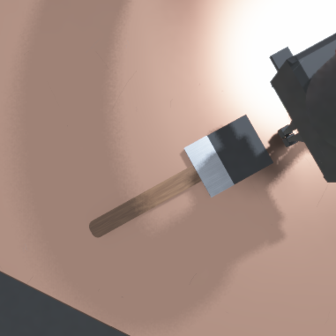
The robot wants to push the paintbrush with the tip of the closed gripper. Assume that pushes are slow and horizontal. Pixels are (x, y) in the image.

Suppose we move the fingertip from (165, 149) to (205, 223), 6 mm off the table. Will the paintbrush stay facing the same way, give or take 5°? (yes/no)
no
